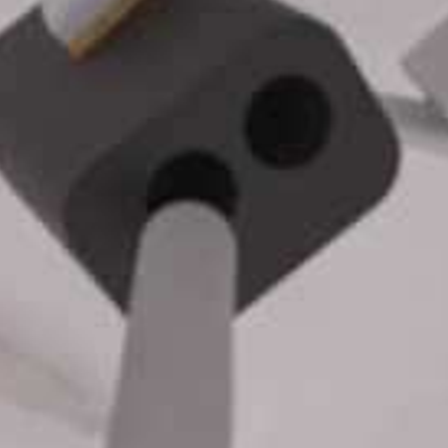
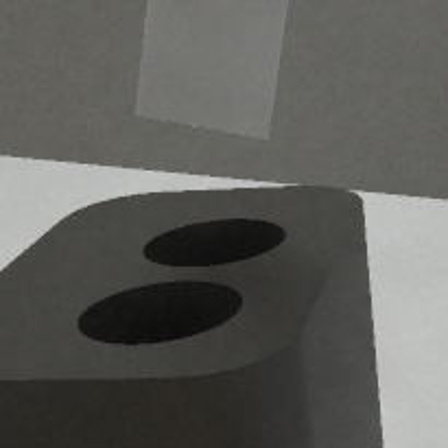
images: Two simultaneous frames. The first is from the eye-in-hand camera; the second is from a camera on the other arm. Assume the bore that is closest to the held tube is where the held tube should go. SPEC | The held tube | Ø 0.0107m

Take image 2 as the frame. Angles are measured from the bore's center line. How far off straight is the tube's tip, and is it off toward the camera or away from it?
12°, toward the camera

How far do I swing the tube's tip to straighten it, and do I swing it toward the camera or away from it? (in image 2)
12°, away from the camera

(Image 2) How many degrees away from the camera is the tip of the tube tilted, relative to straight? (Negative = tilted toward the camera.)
-12°

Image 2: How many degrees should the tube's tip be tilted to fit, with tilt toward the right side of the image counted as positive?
17°

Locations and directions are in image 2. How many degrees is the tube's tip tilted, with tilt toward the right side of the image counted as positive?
-17°

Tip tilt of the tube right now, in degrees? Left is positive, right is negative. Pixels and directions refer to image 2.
+17°

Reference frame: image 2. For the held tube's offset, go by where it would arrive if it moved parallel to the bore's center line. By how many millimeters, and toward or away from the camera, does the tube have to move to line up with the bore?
4.7 mm toward the camera.
